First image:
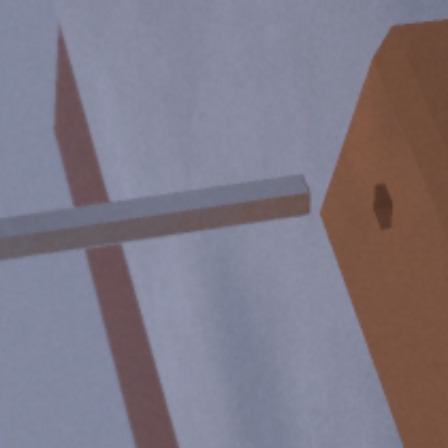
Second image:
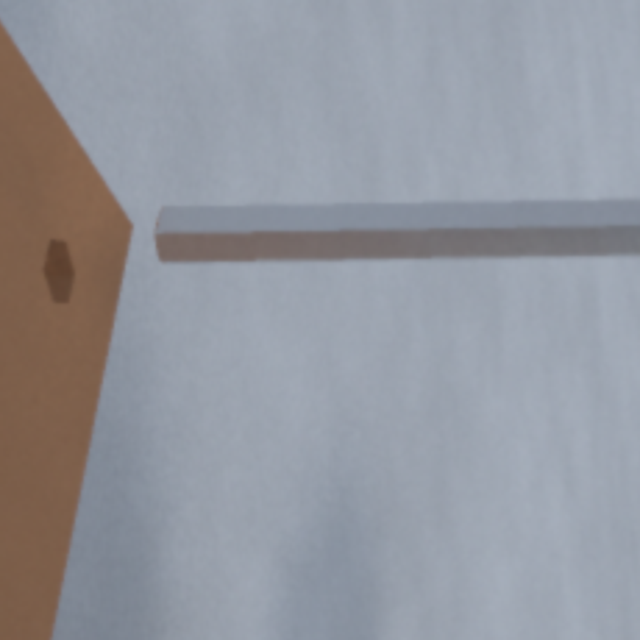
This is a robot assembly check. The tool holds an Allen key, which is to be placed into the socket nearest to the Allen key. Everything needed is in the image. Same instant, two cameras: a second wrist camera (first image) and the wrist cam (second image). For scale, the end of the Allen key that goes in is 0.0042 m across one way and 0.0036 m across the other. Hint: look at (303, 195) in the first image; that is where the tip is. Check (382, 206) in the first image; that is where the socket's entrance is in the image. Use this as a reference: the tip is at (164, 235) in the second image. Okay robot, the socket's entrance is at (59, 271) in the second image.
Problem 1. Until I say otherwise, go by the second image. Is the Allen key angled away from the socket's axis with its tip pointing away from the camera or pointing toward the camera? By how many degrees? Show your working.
If it were straight, the Allen key would be seen about 69° from end-on
It's seen about 69° from end-on
Its rear end leans 69 - 69 = 0°
=> 0 degrees
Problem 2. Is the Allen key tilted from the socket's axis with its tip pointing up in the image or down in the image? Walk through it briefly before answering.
Tip at (164, 235)
20 mm back along its center line: (473, 230)
If it were straight, that would be at (473, 208)
The difference has a component of 22.4 px down in the image
At about 15.41 px/mm, that's 22.4 / 15.41 = 1.5 mm
Its rear end leans asin(1.5 / 20) = 4° that way, so its tip points up in the image
=> Up
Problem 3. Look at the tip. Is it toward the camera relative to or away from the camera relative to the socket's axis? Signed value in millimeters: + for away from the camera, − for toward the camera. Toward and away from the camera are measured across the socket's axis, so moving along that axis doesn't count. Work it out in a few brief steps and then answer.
The second image: tip at (164, 235), socket at (59, 271)
The first image: tip at (303, 195), socket at (382, 206)
Let g be the gap along the axis, d the offset away from the second image's camera, and s the offset downward in the second image
s ≈ -1.7 mm
In the second image it looks 6.4 mm out along the axis: 0.92 g + 0.4 d = 6.4
In the first image it looks -1.7 mm across the axis (down is positive): -0.94 d + 0.33 s = -1.7
Solving: g = 6.4 mm, d = 1.2 mm
=> 1.2
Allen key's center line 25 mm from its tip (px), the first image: (25, 236)
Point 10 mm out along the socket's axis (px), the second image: (215, 257)
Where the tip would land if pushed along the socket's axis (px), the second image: (65, 244)
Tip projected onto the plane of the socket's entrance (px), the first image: (375, 187)
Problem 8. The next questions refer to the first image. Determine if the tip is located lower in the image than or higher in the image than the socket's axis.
Higher
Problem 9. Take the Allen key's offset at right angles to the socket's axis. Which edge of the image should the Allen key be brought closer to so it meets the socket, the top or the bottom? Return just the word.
bottom
